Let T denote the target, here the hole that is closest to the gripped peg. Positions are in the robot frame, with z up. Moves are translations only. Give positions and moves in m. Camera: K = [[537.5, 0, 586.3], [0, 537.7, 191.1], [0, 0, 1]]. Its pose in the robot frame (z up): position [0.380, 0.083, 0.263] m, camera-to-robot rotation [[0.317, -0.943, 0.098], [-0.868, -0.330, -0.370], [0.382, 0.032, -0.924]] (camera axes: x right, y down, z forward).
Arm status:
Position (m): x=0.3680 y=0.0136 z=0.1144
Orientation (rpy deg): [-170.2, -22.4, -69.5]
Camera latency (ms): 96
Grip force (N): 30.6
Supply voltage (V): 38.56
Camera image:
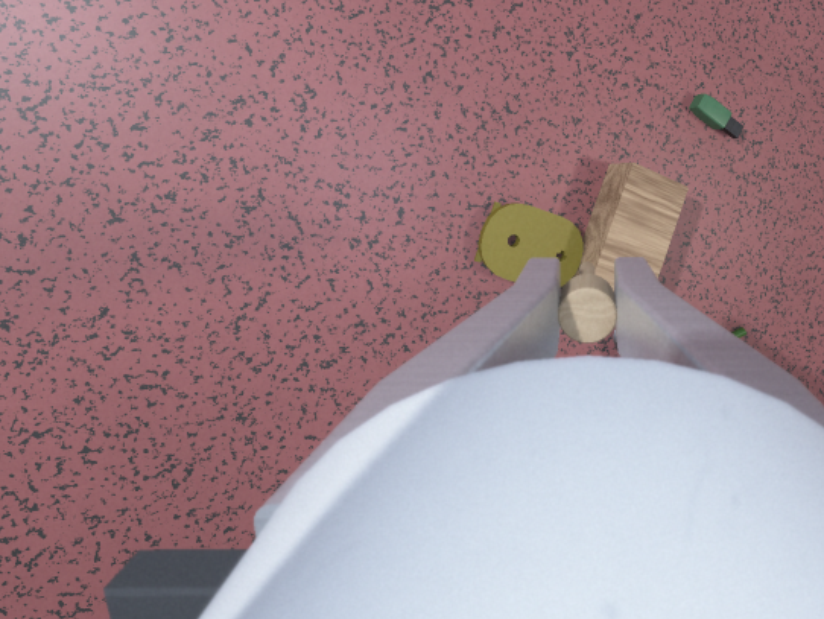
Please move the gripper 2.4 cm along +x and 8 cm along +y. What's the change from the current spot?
x=0.0240 y=0.0800 z=0.0000

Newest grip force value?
30.6 N

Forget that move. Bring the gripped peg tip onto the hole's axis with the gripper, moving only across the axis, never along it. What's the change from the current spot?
x=-0.0012 y=0.0034 z=0.0000
